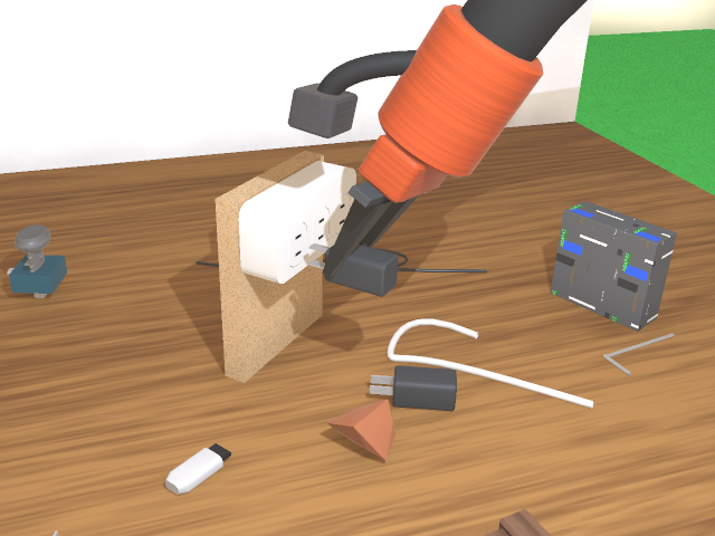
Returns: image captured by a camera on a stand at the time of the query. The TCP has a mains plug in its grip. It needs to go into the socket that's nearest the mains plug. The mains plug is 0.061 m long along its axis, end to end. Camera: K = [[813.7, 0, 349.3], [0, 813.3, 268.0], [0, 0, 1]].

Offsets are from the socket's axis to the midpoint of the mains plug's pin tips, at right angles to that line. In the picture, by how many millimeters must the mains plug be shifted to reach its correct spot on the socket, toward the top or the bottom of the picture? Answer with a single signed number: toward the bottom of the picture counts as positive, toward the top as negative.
-3.5 mm
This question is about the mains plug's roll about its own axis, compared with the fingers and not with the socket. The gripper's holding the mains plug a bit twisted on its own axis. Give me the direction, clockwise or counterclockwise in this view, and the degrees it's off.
Counterclockwise, 10°
